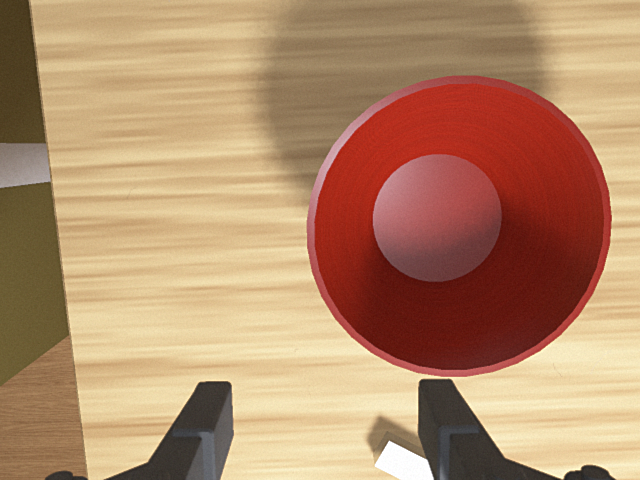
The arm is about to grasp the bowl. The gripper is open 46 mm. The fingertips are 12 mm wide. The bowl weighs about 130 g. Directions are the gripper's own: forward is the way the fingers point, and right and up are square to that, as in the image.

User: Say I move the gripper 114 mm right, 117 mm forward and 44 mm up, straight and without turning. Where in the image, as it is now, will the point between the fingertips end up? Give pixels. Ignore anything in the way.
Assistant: (584, 189)

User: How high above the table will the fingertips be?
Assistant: 62 mm

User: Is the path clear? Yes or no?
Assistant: Yes

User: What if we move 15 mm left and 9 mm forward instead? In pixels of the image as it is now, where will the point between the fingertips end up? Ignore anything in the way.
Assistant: (266, 394)

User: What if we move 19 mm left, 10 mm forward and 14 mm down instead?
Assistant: (254, 440)

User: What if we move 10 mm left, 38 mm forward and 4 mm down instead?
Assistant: (291, 367)

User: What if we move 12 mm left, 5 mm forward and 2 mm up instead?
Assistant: (278, 394)
